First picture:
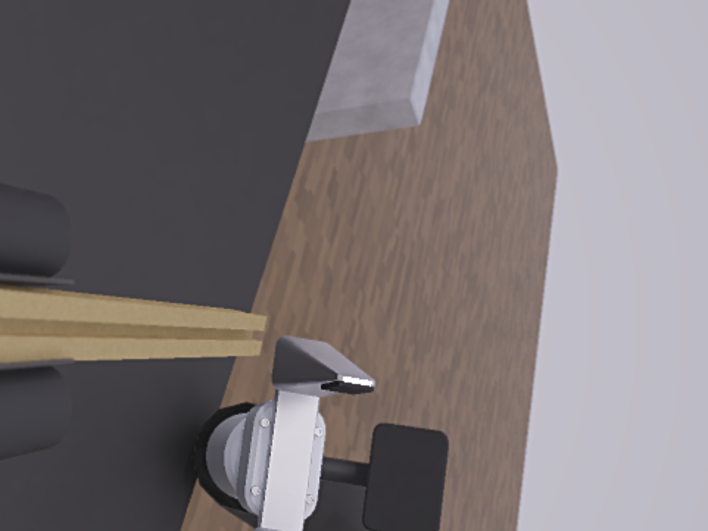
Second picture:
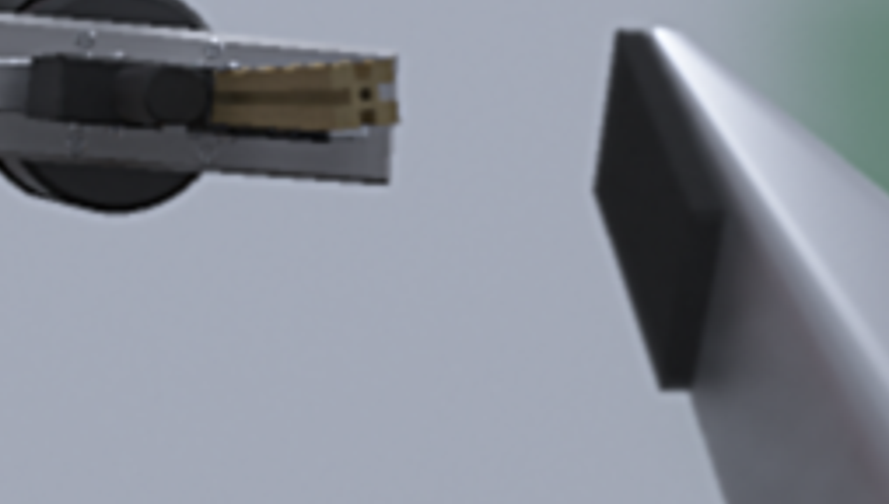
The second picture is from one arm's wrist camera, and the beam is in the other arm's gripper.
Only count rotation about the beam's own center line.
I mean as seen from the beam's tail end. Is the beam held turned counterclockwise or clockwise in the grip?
Clockwise

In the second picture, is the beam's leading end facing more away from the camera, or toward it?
Toward
